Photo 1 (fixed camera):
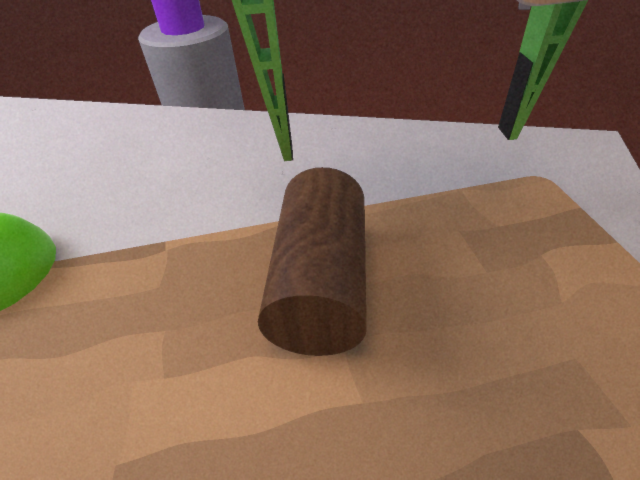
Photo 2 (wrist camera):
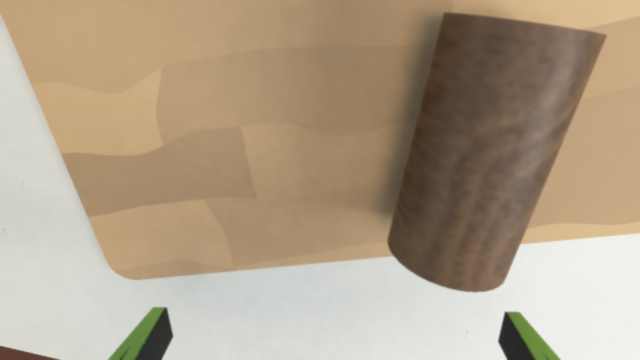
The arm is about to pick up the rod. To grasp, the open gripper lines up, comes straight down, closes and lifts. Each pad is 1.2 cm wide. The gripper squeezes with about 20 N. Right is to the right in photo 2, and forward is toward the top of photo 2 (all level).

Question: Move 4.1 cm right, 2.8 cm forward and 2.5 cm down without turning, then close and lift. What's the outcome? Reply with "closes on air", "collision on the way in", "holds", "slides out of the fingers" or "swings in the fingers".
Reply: holds

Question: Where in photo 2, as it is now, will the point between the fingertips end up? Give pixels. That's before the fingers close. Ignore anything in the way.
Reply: (456, 207)

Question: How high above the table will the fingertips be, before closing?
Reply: 1.5 cm

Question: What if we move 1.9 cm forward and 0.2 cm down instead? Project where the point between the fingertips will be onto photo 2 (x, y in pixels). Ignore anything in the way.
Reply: (334, 269)
